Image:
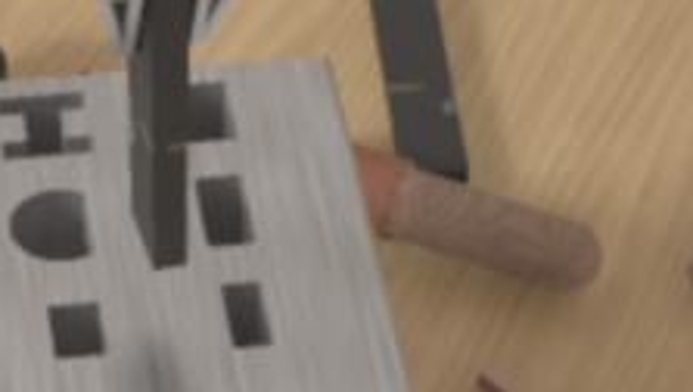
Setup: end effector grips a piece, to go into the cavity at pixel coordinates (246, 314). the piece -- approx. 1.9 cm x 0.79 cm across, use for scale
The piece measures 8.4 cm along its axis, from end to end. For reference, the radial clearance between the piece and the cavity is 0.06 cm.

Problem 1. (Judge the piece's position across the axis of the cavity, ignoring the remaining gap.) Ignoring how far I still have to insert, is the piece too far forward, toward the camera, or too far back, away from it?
It's too far back.
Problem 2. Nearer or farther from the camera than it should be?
farther
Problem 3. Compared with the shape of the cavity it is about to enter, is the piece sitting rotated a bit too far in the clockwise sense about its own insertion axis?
No
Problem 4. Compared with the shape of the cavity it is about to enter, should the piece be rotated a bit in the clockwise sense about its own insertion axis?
Yes
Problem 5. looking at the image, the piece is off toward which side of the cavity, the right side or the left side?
the left side
